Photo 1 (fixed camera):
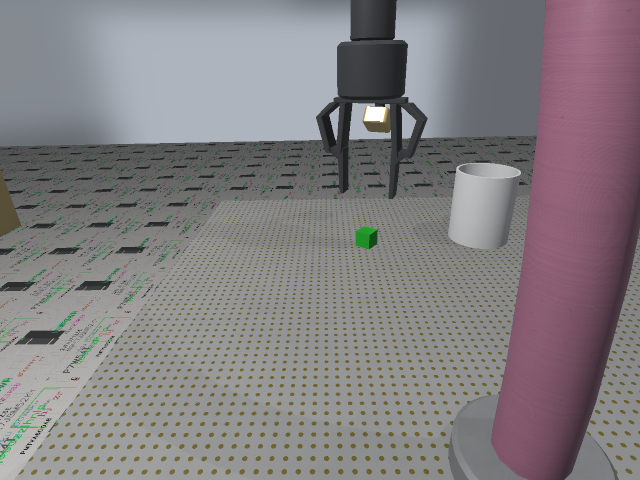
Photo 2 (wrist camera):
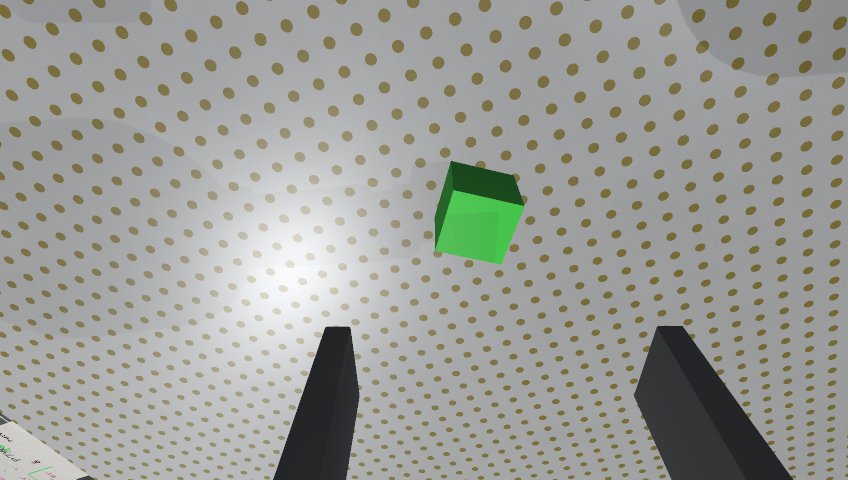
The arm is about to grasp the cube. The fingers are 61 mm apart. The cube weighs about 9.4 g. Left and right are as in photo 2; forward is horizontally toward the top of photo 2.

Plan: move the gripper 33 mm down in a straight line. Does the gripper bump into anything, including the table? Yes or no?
No
